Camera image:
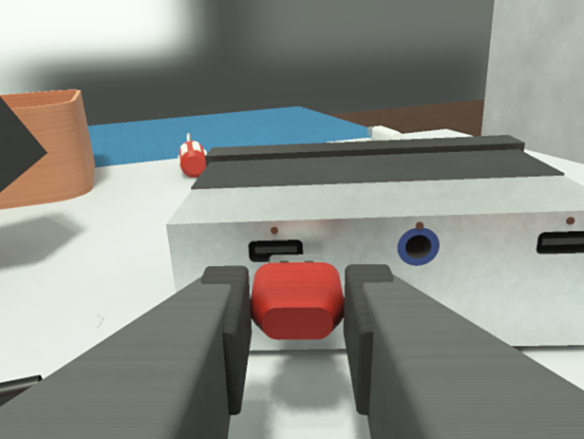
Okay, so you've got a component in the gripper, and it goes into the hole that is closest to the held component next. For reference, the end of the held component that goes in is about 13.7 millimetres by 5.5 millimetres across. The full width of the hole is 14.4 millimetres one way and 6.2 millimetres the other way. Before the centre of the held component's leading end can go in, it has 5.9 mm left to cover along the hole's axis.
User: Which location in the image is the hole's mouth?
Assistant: (275, 251)

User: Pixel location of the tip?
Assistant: (296, 264)

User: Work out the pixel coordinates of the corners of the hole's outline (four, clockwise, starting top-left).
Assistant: (247, 240), (302, 239), (303, 261), (249, 262)

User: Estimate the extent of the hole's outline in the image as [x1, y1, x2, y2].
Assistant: [247, 239, 303, 262]

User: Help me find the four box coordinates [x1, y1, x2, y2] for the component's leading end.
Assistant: [269, 254, 324, 274]

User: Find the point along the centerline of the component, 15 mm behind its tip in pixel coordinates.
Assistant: (296, 292)

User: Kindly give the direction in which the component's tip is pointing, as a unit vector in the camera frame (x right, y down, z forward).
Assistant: [0.02, -0.38, 0.93]

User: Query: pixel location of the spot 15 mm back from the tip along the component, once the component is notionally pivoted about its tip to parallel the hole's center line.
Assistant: (295, 292)

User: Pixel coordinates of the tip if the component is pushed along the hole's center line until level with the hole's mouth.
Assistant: (297, 255)

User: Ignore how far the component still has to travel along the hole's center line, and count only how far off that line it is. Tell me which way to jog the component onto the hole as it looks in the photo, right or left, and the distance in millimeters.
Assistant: Left, 6 millimeters

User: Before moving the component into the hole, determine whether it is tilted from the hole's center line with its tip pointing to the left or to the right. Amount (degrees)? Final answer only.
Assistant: 1° left

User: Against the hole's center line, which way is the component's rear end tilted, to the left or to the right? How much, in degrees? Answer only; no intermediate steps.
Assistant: 1° right
